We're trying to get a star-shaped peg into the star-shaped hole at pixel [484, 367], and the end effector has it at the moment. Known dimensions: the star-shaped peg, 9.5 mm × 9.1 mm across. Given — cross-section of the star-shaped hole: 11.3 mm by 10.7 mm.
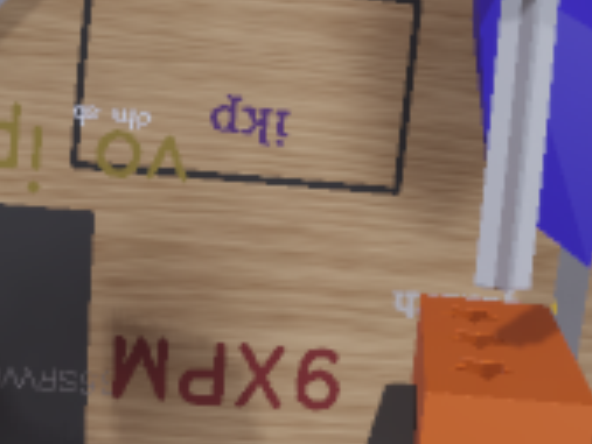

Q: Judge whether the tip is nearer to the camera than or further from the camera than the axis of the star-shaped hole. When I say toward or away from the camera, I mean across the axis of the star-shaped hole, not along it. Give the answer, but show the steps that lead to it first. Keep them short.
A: Tip at (500, 287), star-shaped hole at (484, 367)
Gap along the axis ≈ 11.6 mm
Pushed straight in, it lands at (492, 352)
Its miss has a component of 16.3 px further from the camera
Scale that way ≈ 1.79 px/mm
Offset = 16.3 / 1.79 = 9.1 mm
Final answer: further
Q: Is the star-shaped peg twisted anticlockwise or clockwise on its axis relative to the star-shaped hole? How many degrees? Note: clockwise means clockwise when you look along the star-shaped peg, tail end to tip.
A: Unclear from this view: somewhere between 2° clockwise and 27° anticlockwise. I'd look again from closer, or from another side.
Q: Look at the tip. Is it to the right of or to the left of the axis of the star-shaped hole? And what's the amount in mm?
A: right, 1.0 mm
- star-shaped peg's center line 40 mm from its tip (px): (523, 49)
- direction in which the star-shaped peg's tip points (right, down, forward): [-0.09, 0.99, 0.11]
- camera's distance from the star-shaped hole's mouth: 16.9 cm
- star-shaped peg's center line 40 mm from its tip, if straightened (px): (527, 49)
